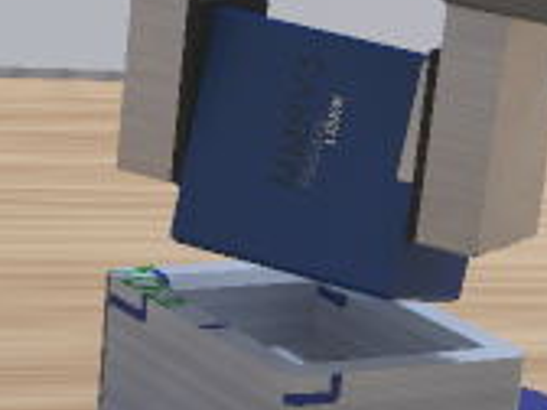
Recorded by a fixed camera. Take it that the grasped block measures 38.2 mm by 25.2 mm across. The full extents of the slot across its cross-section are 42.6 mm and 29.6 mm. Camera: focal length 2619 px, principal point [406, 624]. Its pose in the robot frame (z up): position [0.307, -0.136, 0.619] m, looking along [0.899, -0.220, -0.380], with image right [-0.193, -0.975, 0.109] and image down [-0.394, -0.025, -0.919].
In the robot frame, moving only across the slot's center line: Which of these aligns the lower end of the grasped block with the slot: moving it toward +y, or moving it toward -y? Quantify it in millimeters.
0.2 mm -y

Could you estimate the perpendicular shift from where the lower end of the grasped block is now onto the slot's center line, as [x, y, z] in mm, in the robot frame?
[0.4, -0.2, 0.0]

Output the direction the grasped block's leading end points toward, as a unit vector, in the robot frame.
[-0.15, 0.15, -0.98]

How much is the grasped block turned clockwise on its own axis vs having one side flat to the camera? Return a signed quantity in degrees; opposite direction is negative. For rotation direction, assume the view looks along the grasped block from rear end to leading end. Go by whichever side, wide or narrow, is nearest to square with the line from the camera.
27

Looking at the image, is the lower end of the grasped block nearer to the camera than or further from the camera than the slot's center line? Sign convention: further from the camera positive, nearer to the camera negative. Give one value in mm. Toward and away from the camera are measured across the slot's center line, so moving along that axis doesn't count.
-0.4

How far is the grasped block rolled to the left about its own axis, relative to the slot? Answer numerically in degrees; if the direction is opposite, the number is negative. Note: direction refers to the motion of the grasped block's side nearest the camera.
-29

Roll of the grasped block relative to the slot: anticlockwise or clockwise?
anticlockwise

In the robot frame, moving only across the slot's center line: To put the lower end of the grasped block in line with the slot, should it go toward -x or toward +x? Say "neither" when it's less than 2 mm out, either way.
neither

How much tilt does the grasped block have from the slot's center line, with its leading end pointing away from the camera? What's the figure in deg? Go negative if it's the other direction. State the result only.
-10

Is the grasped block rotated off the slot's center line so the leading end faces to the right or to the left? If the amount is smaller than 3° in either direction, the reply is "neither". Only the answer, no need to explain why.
left

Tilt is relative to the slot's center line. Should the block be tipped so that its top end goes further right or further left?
left
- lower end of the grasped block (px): [314, 273]
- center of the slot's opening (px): [311, 311]
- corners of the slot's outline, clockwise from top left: [160, 278], [319, 268], [468, 345], [303, 359]
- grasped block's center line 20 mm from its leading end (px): [343, 144]
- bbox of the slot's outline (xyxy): [160, 268, 468, 359]
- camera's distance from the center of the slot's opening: 40.7 cm
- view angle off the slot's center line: 74°
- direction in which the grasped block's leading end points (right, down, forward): [-0.22, 0.95, 0.20]
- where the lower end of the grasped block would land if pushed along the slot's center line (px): [310, 312]
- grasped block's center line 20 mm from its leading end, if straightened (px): [327, 144]
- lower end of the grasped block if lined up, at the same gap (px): [315, 272]
